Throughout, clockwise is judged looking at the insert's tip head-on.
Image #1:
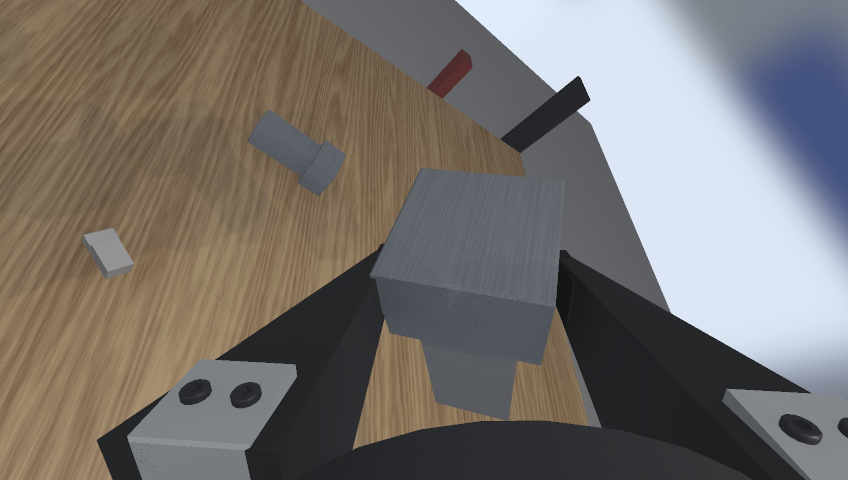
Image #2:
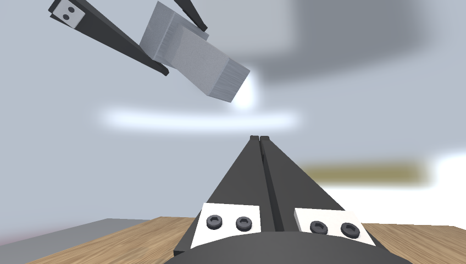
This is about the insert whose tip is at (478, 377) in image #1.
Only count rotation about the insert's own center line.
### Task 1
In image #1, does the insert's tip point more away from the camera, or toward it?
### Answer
Away
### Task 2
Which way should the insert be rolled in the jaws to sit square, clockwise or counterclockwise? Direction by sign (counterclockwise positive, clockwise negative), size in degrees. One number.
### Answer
-13
